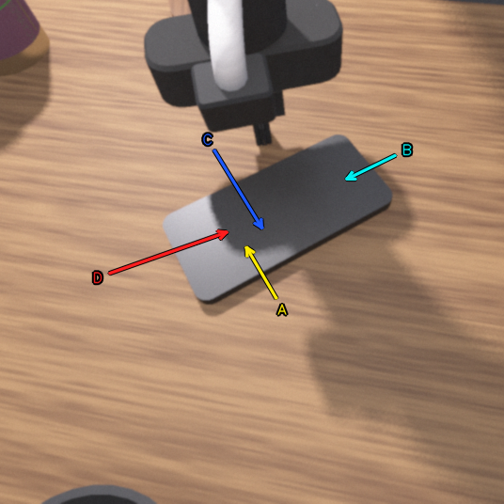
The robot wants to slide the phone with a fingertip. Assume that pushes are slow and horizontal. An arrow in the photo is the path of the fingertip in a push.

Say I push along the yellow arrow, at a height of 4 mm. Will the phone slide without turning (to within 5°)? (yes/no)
no
